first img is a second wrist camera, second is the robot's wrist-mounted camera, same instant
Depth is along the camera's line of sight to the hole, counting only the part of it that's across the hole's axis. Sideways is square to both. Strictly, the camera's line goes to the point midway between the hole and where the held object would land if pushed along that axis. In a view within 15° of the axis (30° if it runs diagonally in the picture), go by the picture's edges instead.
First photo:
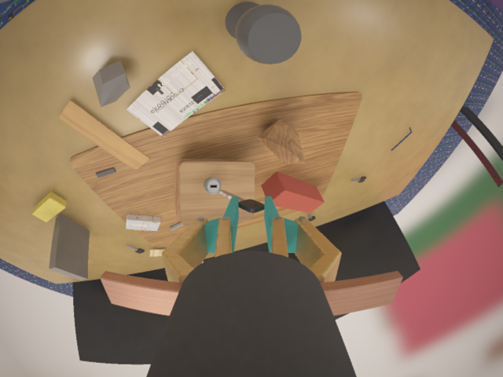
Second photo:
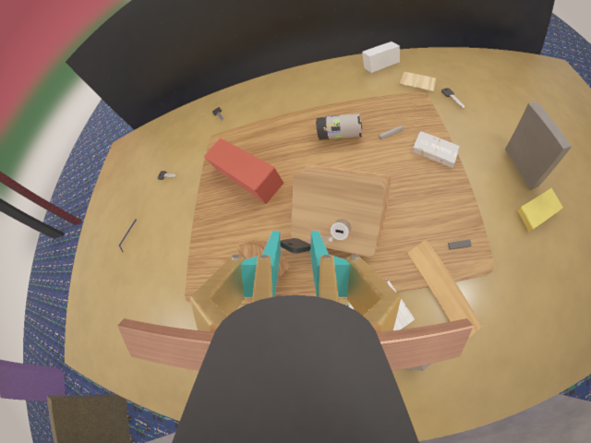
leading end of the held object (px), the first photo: (219, 191)
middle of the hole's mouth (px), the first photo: (213, 186)
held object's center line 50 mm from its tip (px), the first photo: (257, 208)
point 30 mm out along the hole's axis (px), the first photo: (221, 191)
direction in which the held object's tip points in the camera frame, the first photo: [-0.74, -0.28, 0.61]
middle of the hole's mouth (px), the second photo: (339, 231)
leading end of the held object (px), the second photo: (332, 238)
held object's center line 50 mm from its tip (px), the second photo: (288, 246)
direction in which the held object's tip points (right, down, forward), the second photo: [0.74, -0.07, 0.67]
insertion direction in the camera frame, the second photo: [0.41, -0.33, 0.85]
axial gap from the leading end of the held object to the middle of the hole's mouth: 21.0 mm
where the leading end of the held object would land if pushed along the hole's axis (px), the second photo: (339, 229)
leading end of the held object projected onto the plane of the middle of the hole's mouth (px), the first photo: (213, 187)
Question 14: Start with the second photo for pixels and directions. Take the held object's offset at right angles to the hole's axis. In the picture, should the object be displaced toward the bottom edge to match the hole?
Yes
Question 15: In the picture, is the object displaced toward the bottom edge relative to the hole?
No
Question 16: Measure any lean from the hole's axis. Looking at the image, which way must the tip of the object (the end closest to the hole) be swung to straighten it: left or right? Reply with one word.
left
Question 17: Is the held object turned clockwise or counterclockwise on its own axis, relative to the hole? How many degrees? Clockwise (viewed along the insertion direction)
Unclear from this view: probably between 17.0 deg clockwise and 15.0 deg counterclockwise. A closer look or another angle would help.
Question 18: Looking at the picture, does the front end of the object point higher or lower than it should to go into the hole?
lower
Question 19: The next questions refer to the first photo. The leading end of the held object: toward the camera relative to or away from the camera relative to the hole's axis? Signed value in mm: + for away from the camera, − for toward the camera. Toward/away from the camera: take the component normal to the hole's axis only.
1.2
